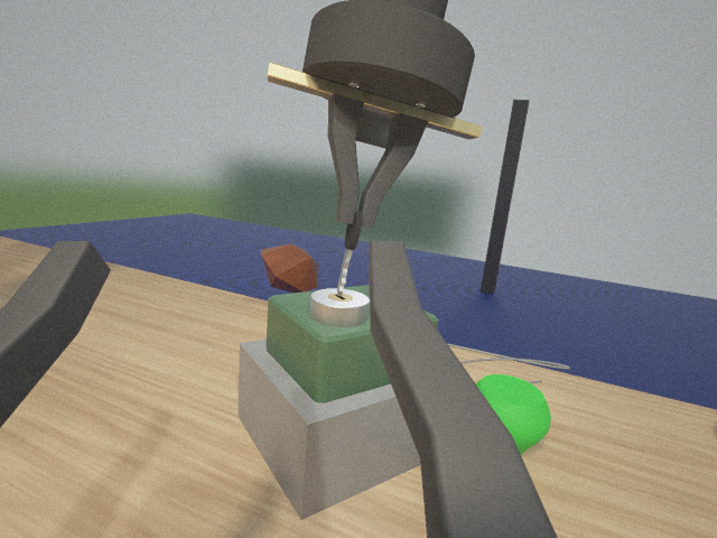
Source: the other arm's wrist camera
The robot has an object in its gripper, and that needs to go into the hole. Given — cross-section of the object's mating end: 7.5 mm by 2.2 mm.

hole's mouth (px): (340, 297)
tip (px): (339, 295)
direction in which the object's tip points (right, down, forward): [-0.21, 0.97, 0.14]
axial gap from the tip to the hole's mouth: 0.4 mm
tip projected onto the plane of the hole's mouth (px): (339, 296)
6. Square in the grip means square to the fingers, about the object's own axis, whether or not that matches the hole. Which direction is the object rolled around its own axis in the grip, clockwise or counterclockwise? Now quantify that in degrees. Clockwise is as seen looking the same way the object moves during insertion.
Can't tell exactly from this view: somewhere between 11° clockwise and 26° counterclockwise. A closer look or another angle would help.
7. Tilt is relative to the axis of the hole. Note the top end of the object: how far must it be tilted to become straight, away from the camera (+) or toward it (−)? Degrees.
-6°
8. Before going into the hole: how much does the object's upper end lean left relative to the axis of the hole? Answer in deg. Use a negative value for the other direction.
-7
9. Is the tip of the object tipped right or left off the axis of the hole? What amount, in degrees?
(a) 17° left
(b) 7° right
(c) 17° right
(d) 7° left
d
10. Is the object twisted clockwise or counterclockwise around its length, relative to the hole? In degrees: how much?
Unclear from this view: somewhere between 41° clockwise and 4° clockwise. A closer look or another angle would help.
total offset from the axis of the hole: 1.4 mm
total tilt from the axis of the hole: 9°
